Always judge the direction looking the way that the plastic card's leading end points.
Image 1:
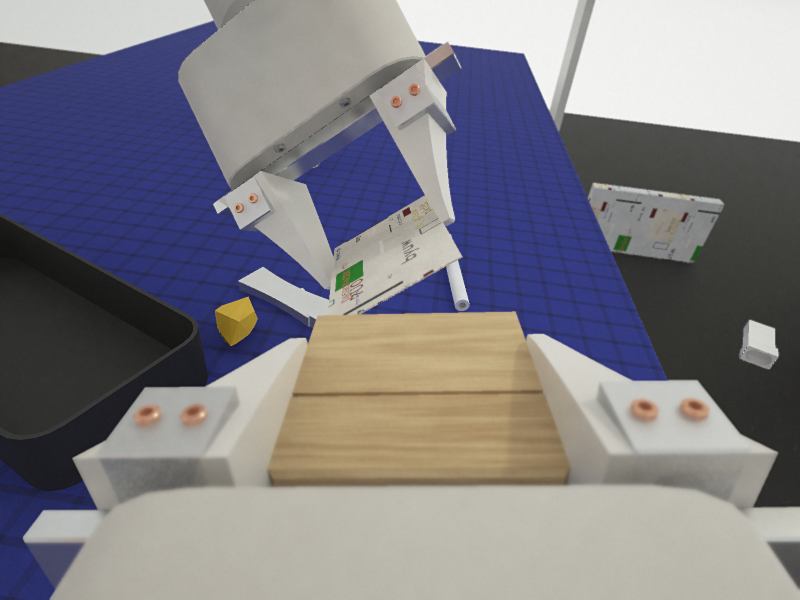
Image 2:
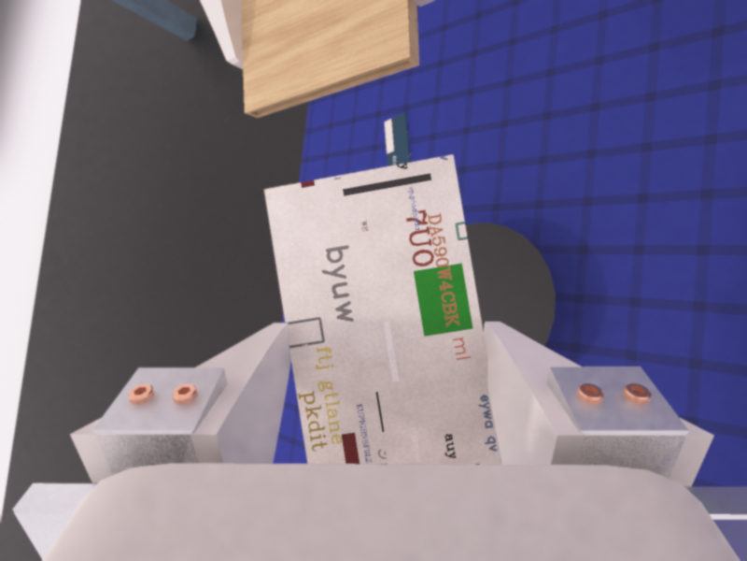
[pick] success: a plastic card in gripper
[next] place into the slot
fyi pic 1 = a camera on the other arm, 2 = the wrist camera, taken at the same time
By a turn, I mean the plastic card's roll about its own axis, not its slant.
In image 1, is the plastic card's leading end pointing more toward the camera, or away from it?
Toward

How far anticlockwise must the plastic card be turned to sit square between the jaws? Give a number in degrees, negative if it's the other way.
-3

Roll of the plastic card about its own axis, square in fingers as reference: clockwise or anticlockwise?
Anticlockwise
